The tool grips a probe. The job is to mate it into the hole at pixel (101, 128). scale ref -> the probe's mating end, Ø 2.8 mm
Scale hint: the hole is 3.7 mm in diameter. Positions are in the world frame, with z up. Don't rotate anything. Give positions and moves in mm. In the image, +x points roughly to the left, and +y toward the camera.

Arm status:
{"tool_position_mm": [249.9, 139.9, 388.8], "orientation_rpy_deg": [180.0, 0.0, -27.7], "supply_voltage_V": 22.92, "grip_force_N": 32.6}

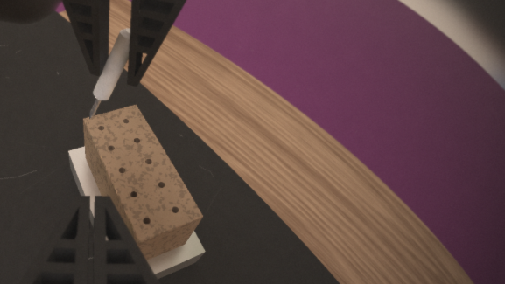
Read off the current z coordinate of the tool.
388.8 mm
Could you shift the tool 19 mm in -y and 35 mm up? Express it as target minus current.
[0.0, -19.0, 35.0]
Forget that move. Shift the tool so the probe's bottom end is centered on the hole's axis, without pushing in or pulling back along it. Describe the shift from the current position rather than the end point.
[-6.9, -2.5, 0.0]
